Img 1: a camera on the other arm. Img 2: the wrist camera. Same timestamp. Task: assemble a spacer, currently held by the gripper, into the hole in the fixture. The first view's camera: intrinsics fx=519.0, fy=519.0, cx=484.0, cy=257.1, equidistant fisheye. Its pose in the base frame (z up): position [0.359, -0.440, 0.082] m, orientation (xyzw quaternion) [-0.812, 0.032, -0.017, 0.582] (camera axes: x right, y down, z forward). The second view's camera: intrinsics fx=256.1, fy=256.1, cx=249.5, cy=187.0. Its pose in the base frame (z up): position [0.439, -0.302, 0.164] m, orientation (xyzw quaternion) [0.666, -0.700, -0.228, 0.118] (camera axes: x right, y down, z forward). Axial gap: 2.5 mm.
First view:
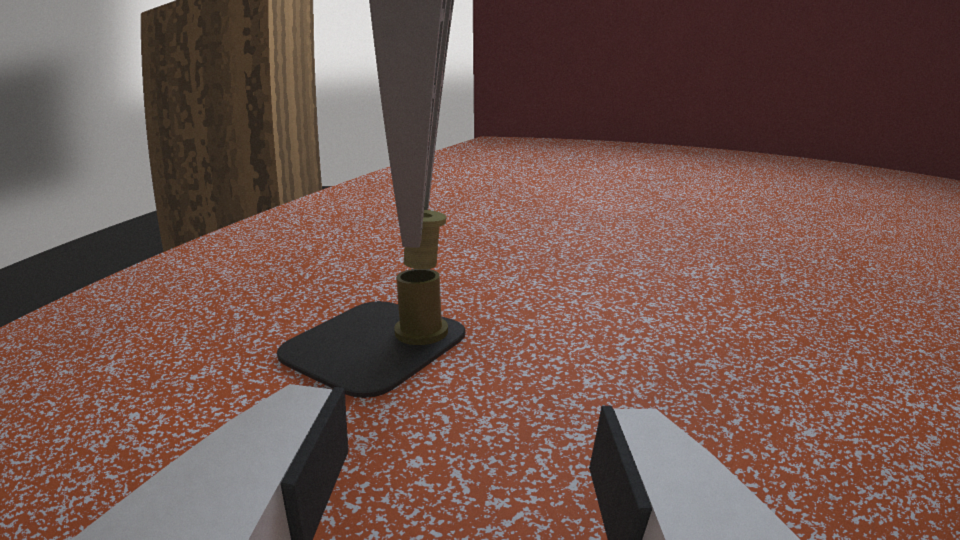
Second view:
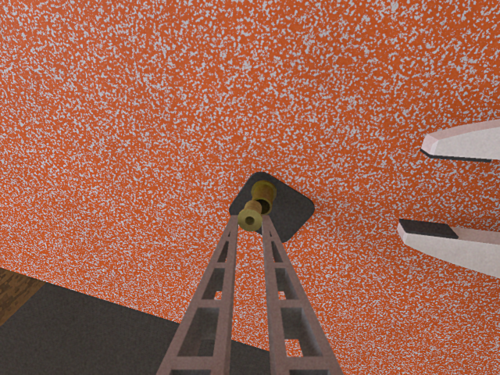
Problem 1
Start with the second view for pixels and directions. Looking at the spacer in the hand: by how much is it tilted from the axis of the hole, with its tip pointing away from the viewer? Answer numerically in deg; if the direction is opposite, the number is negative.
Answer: +6.4
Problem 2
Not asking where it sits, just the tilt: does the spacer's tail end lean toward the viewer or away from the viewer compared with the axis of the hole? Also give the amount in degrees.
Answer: 6.4° toward
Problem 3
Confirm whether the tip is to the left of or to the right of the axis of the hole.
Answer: Left
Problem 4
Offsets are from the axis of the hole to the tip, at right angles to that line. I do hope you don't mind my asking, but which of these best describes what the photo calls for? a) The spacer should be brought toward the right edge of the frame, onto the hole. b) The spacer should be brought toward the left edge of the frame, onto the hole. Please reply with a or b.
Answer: a
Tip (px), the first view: (420, 263)
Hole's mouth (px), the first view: (417, 275)
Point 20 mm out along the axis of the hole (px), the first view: (414, 216)
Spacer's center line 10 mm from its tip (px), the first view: (422, 234)
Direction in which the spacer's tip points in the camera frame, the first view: [-0.10, 0.94, 0.32]
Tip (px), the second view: (253, 208)
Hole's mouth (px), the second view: (261, 206)
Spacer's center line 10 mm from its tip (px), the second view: (251, 215)
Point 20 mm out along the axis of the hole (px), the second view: (257, 225)
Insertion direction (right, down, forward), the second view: [0.14, -0.48, 0.87]
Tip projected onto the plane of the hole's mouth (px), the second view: (253, 205)
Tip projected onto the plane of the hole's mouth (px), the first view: (420, 270)
